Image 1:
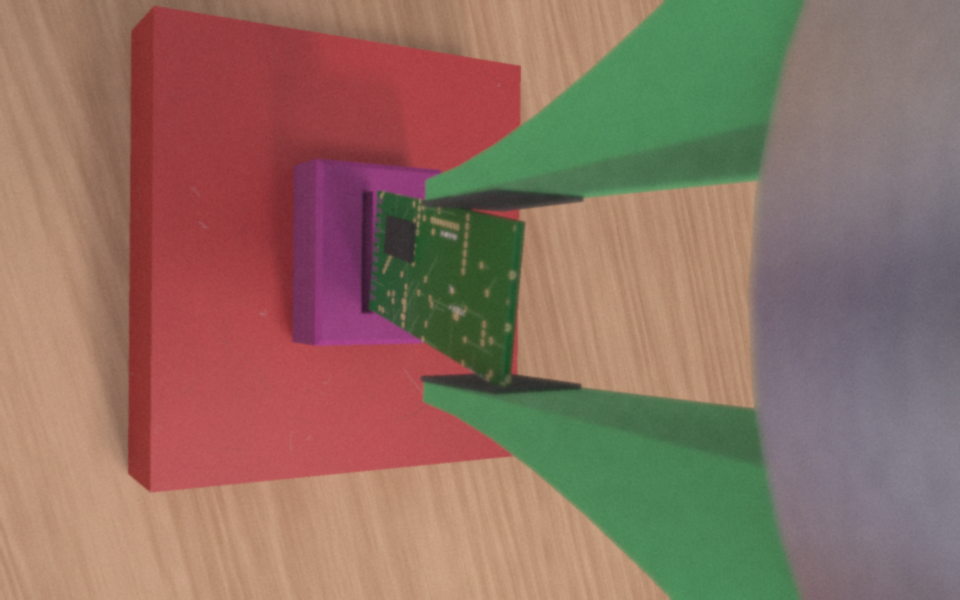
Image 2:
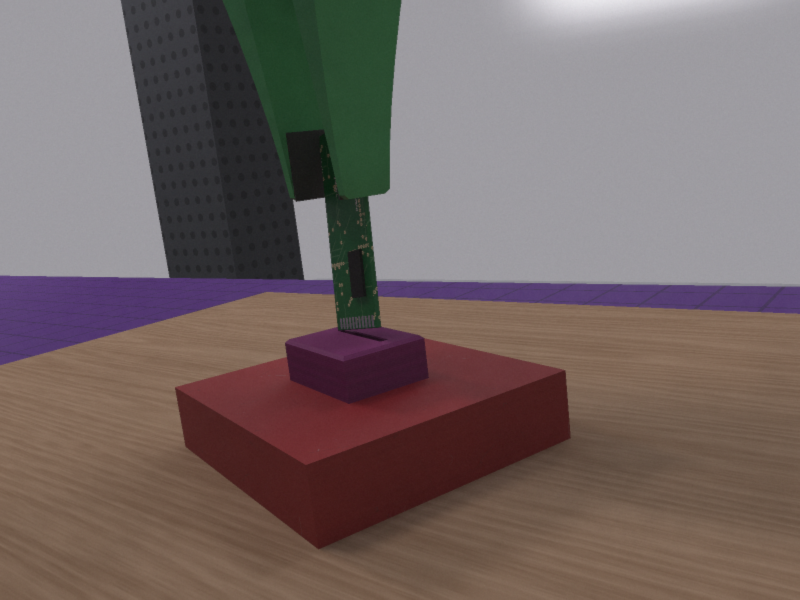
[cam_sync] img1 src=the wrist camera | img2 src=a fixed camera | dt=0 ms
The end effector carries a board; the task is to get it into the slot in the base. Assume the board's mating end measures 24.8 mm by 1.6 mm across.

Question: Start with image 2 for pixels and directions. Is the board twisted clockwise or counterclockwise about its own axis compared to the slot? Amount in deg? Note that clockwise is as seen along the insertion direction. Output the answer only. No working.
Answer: 0°
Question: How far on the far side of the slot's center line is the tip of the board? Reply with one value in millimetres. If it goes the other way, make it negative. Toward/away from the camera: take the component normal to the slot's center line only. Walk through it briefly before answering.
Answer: Image 2: tip at (358, 329), slot at (361, 334)
Image 1: tip at (376, 250), slot at (367, 251)
Let g be the gap along the axis, d the offset away from image 2's camera, and s the offset to the right in image 2
s ≈ -0.8 mm
In image 2 it looks 2.0 mm out along the axis: 0.97 g + 0.23 d = 2.0
In image 1 it looks -0.1 mm across the axis (down is positive): 0.81 d - 0.58 s = -0.1
Solving: g = 2.2 mm, d = -0.7 mm
Answer: -0.7
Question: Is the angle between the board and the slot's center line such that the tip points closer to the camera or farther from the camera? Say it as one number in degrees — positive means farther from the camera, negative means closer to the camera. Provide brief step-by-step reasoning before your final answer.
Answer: If it were straight, the board would be seen about 77° from end-on
It's seen about 89° from end-on
Its back end leans 89 - 77 = 12° farther from the camera, so its tip points closer to the camera
Answer: -12
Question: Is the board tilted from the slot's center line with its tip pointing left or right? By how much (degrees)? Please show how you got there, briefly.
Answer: Tip at (358, 329)
30 mm back along its center line: (349, 235)
If it were straight, that would be at (346, 236)
The difference has a component of 2.7 px right
At about 3.17 px/mm, that's 2.7 / 3.17 = 0.9 mm
Its back end leans asin(0.9 / 30) = 2° that way, so its tip points left
Answer: Left, 2°
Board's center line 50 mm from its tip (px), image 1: (471, 289)
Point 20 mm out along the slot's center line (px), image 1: (411, 248)
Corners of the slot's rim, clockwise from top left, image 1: (363, 189), (373, 190), (372, 312), (362, 312)
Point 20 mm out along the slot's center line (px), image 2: (354, 273)
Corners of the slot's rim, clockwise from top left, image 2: (338, 330), (344, 329), (387, 339), (380, 341)
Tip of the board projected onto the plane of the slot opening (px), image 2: (359, 335)
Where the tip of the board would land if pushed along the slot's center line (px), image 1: (372, 250)
